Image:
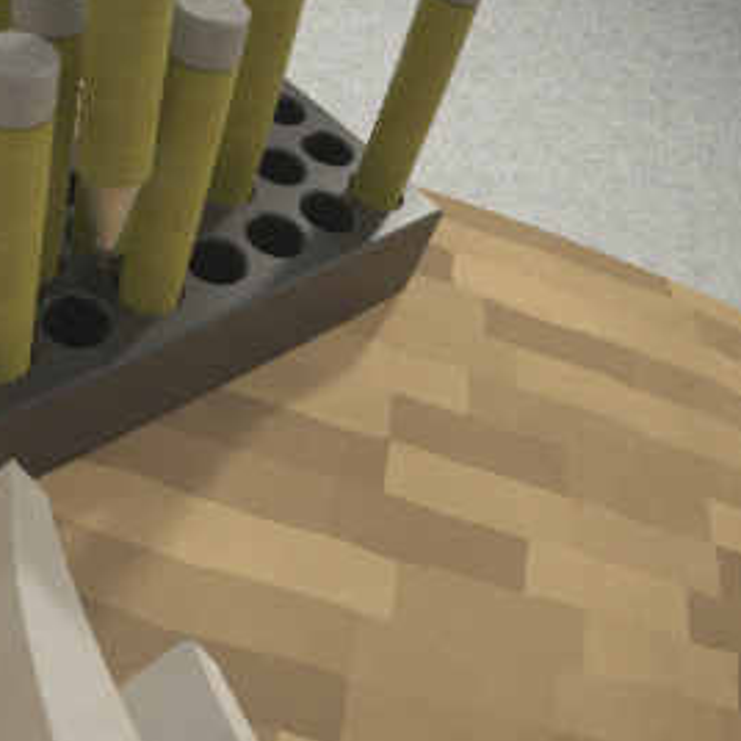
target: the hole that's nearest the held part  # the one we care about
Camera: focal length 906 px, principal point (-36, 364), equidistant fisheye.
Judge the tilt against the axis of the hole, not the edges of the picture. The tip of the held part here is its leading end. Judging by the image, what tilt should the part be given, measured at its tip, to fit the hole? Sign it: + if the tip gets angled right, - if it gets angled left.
-2°
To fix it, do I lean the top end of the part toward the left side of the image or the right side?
Right side
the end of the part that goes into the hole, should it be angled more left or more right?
left
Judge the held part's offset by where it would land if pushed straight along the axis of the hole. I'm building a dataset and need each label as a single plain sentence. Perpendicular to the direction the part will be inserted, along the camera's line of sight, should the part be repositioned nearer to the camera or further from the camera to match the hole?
It should be repositioned nearer to the camera.
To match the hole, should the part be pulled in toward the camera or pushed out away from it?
Pulled in
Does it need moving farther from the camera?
No.
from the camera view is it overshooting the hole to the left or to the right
to the right
